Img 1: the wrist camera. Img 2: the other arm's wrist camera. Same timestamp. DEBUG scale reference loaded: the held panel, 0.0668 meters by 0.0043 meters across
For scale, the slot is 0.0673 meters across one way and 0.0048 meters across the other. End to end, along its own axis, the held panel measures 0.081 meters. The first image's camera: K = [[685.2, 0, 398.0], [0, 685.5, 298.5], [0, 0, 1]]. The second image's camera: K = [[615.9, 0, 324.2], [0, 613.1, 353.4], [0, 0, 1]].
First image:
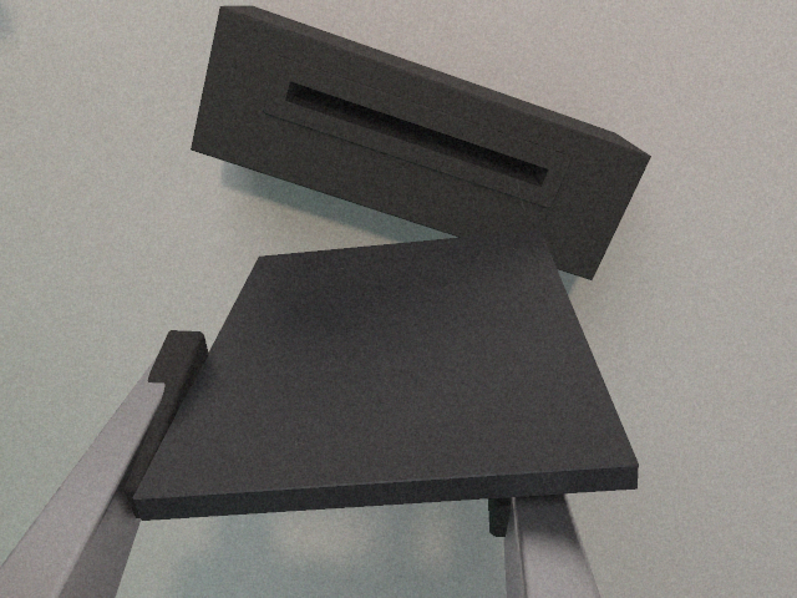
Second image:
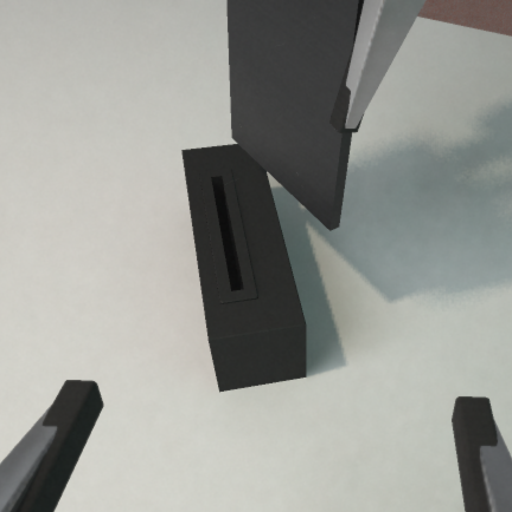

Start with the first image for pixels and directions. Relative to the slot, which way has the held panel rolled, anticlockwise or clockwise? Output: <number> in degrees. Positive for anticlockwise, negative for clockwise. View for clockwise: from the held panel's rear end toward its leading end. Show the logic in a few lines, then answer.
Across its leading end, its midline runs from [260, 263] to [540, 237]
Matched to the slot, that would run from [261, 208] to [529, 291]
So it's rolled about 25° anticlockwise
Final answer: 25
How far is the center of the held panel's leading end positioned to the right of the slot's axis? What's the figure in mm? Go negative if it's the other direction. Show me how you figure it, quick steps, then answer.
Leading end at [398, 251], slot at [418, 135]
Gap along the axis ≈ 18.3 mm
Pushed straight in, it lands at [400, 228]
Its miss has a component of 17.8 px to the left
Scale that way ≈ 3.93 px/mm
Offset = 17.8 / 3.93 = 4.5 mm
Final answer: -4.5
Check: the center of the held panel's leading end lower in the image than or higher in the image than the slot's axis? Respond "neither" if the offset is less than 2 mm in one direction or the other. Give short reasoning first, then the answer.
Leading end at [398, 251], slot at [418, 135]
Gap along the axis ≈ 18.3 mm
Pushed straight in, it lands at [400, 228]
Its miss has a component of 92.5 px toward the bottom of the picture
Scale that way ≈ 3.87 px/mm
Offset = 92.5 / 3.87 = 23.9 mm
Final answer: lower
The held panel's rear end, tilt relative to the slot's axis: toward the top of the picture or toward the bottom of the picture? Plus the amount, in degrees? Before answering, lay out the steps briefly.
Leading end at [398, 251]
50 mm back along its center line: [389, 366]
If it were straight, that would be at [390, 348]
The difference has a component of 18.2 px toward the bottom of the picture
At about 5.17 px/mm, that's 18.2 / 5.17 = 3.5 mm
Its rear end leans asin(3.5 / 50) = 4° that way, so its leading end points toward the top of the picture
Final answer: down, 4 deg
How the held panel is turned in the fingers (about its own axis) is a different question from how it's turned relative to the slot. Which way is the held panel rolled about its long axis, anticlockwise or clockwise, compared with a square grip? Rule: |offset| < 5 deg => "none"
anticlockwise
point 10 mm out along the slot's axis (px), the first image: [418, 143]
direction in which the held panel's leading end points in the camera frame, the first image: [0.03, -0.46, 0.89]
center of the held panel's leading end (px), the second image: [282, 180]
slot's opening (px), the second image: [226, 229]
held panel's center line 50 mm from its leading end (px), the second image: [287, 53]
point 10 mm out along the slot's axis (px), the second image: [223, 210]
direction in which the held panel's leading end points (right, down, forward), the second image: [-0.09, 0.61, 0.79]
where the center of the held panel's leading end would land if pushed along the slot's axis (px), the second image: [283, 216]
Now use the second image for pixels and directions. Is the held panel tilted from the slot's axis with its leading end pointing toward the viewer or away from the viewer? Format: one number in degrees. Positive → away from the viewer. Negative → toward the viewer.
-1
